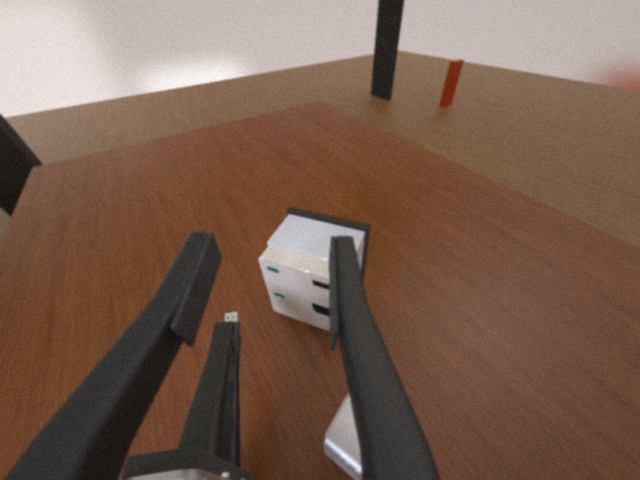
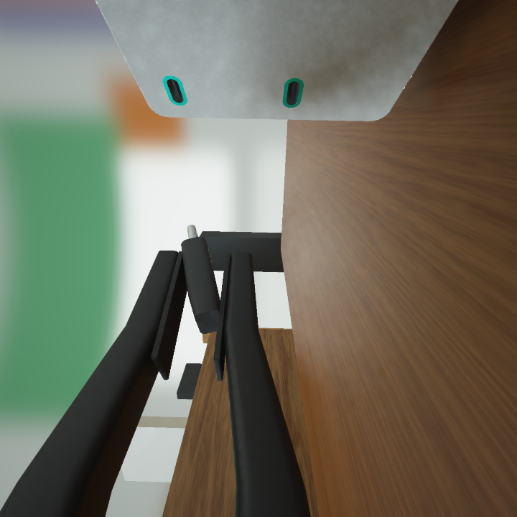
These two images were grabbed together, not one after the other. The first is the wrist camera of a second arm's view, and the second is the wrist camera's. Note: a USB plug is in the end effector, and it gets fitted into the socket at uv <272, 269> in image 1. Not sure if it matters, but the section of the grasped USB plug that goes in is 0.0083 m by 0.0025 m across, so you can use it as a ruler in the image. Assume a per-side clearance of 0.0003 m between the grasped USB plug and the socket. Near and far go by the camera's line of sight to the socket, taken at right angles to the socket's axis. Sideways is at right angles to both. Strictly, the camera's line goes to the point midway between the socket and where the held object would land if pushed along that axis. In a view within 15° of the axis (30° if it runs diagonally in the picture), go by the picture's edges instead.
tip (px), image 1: [231, 312]
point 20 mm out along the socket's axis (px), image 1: [258, 290]
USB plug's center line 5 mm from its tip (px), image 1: [231, 320]
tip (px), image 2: [193, 234]
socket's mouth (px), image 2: [175, 91]
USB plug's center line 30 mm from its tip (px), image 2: [209, 320]
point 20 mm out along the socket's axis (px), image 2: [169, 153]
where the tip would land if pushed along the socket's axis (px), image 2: [201, 117]
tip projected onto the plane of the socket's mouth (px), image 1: [262, 270]
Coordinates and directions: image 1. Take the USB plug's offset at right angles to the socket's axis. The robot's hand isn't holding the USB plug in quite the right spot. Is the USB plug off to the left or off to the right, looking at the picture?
It's off to the left.
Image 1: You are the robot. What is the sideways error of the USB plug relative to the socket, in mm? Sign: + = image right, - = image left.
-6.3 mm
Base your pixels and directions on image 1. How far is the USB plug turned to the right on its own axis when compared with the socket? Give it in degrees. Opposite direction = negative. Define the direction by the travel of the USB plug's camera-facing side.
+1
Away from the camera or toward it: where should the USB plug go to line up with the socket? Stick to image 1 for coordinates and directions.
Toward it
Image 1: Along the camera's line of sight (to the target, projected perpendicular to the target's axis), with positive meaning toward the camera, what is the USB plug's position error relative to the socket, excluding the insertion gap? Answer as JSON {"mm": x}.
{"mm": -10.4}
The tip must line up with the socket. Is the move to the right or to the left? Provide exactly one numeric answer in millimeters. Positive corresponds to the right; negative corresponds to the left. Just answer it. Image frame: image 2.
-8.4
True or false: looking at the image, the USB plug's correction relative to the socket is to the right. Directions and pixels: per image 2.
False
